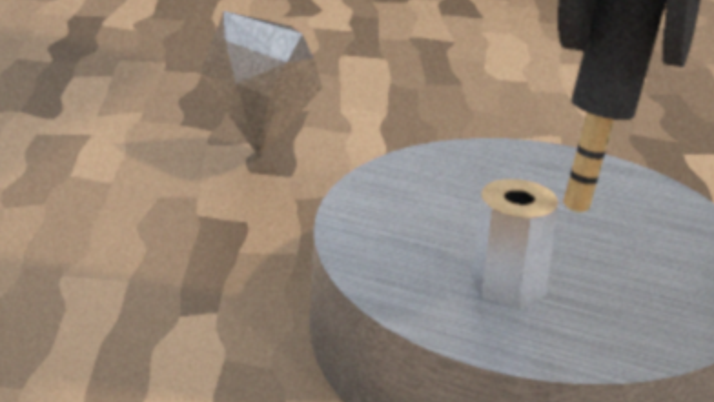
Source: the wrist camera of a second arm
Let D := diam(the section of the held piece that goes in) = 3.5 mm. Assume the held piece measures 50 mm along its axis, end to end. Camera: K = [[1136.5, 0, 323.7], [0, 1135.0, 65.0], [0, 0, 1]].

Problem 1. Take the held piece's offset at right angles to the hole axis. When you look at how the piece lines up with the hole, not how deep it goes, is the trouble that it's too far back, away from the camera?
No
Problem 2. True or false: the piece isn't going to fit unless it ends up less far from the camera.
False
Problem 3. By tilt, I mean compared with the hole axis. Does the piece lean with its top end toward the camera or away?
away
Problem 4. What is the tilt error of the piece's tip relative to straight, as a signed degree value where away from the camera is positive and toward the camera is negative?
-6°
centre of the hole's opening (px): (519, 197)
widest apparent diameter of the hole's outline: 32 px
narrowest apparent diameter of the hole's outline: 15 px
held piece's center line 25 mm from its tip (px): (625, 23)
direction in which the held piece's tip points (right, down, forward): [-0.17, 0.93, 0.31]
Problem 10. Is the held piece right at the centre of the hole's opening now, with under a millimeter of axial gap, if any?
yes
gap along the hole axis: 0.3 mm
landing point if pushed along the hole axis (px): (575, 210)
